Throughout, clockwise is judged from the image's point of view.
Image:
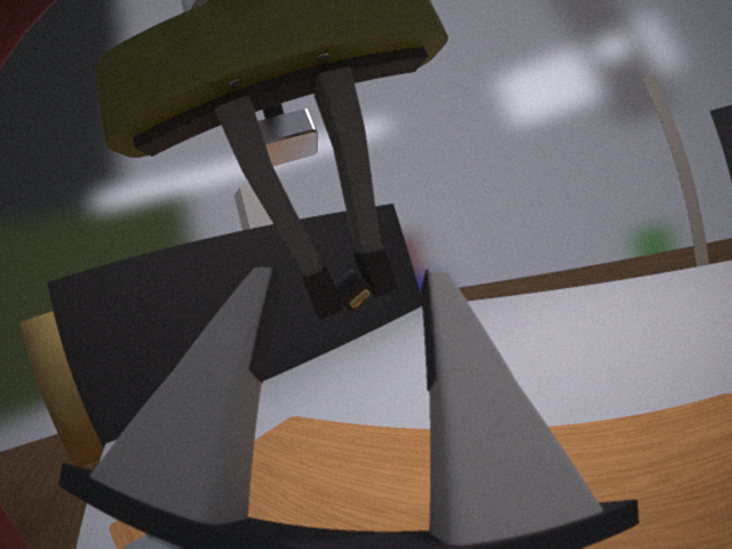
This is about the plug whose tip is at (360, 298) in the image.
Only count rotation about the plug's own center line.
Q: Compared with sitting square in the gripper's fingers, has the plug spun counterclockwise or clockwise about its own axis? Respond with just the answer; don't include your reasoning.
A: counterclockwise
